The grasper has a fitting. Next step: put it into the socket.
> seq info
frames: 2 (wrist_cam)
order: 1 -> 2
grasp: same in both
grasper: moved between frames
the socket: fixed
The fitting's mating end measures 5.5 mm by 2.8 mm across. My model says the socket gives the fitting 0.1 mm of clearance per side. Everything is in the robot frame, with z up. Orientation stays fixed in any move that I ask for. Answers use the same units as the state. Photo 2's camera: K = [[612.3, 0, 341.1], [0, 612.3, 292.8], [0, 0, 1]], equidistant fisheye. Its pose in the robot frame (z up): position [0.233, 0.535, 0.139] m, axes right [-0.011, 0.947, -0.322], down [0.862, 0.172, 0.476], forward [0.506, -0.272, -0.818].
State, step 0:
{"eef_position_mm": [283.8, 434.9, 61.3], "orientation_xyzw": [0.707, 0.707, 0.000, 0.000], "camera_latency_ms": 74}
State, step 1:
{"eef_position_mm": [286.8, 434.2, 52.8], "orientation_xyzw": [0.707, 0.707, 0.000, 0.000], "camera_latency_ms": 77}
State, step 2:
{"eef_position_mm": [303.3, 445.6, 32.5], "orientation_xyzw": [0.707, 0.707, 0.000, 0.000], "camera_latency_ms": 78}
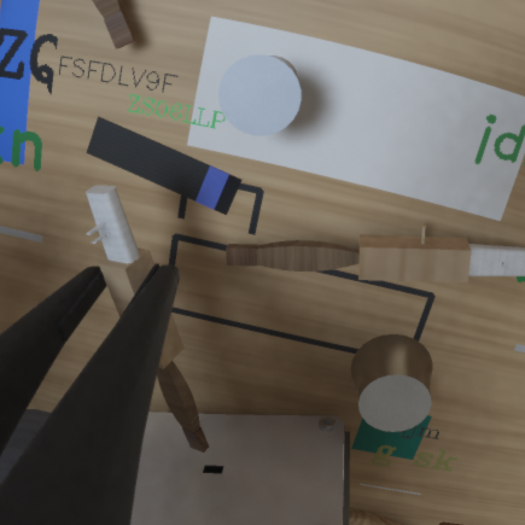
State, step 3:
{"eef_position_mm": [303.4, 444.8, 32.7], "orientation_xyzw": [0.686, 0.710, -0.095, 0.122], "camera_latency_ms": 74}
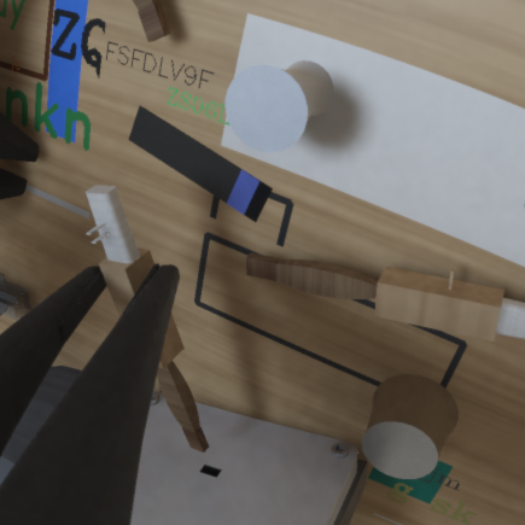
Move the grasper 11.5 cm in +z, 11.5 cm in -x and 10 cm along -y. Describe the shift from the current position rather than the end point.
[-115.0, -100.0, 115.0]

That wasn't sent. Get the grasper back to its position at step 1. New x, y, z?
[286.8, 434.2, 52.8]
